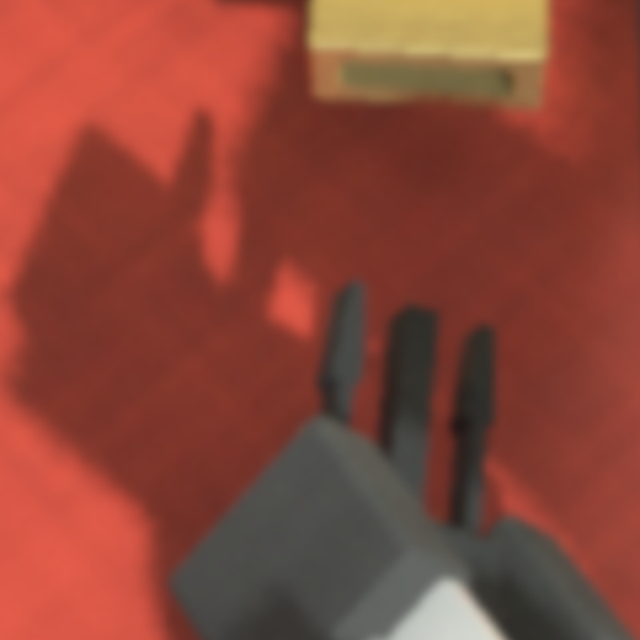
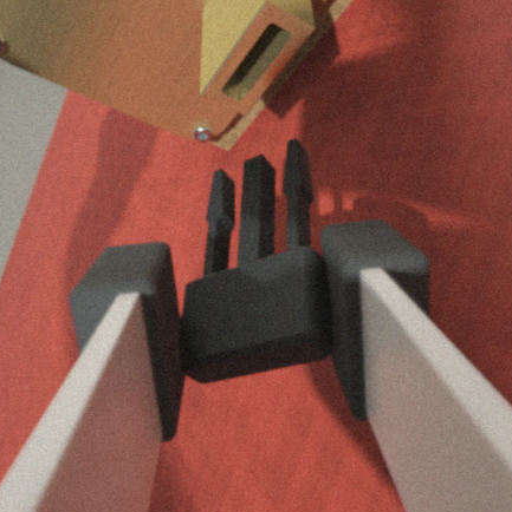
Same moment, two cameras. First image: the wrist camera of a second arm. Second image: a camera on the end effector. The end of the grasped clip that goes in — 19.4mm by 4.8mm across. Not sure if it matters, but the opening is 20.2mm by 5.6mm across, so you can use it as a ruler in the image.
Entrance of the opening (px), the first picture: (426, 78)
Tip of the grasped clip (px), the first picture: (414, 312)
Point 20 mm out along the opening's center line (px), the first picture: (418, 236)
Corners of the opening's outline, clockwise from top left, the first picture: (337, 60), (516, 71), (513, 96), (338, 86)
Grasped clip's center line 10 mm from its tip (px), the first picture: (406, 397)
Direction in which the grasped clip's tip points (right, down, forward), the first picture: [0.13, -0.78, 0.61]
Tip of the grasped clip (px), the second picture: (260, 163)
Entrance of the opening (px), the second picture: (254, 64)
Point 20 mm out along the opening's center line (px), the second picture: (258, 129)
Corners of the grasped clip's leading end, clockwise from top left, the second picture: (212, 171), (296, 137), (309, 154), (227, 186)
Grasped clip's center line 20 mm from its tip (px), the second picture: (256, 254)
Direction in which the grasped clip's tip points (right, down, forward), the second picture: [0.04, -0.82, 0.58]
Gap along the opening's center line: 2.91 cm
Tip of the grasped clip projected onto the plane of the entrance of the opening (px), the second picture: (254, 64)
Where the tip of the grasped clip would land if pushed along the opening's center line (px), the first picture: (426, 78)
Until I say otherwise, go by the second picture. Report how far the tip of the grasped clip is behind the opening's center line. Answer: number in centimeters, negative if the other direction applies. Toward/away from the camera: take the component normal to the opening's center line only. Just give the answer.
-0.01
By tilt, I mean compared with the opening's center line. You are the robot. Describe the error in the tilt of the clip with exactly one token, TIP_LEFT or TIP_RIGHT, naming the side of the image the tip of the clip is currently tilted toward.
TIP_RIGHT
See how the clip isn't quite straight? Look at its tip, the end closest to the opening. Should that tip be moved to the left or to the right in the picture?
Left
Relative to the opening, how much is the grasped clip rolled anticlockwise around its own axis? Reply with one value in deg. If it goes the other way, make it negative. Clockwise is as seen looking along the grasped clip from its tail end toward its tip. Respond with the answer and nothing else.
-25.3
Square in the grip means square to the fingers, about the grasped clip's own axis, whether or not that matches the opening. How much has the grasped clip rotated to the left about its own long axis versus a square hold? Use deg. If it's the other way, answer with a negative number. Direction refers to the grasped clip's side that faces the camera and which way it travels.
29.1
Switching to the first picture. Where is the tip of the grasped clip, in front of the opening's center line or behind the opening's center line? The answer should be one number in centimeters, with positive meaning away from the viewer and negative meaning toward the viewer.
-0.01
